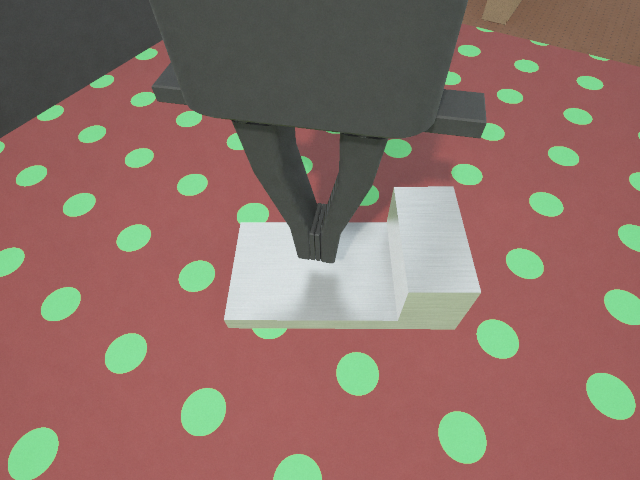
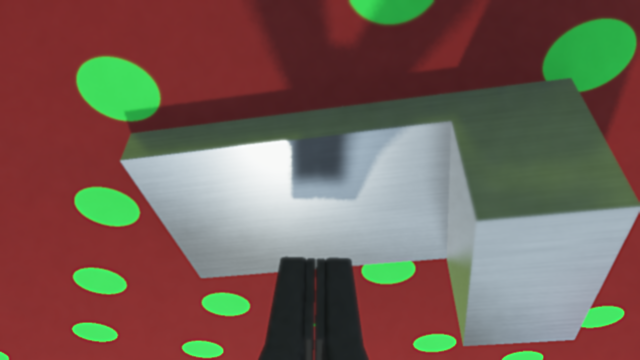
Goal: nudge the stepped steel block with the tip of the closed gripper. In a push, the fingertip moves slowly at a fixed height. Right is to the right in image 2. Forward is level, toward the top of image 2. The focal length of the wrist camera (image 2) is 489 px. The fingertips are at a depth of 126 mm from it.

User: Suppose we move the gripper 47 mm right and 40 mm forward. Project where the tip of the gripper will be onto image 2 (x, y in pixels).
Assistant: (552, 172)

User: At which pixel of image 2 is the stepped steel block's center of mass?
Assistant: (417, 213)

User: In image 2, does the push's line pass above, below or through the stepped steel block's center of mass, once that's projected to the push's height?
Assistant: Above it

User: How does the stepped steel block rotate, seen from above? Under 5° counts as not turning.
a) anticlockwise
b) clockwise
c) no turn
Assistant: b

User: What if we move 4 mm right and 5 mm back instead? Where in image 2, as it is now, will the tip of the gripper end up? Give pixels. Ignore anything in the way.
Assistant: (332, 286)

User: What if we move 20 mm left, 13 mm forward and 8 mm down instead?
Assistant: (234, 221)

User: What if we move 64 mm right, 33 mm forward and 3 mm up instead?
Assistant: (628, 204)

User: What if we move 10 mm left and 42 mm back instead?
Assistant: (284, 343)

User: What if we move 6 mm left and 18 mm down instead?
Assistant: (297, 220)
